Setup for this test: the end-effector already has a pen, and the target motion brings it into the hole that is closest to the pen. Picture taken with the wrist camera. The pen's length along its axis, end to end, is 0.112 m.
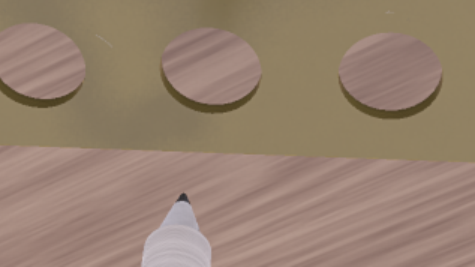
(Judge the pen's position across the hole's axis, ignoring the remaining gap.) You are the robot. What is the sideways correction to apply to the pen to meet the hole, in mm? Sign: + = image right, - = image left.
+1 mm
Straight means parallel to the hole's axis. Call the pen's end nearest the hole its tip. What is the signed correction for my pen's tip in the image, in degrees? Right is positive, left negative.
3°
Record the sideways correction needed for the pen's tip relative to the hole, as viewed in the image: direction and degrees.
Right, 3°
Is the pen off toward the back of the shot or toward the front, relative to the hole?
Toward the back
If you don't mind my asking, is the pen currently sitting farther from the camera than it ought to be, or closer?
farther
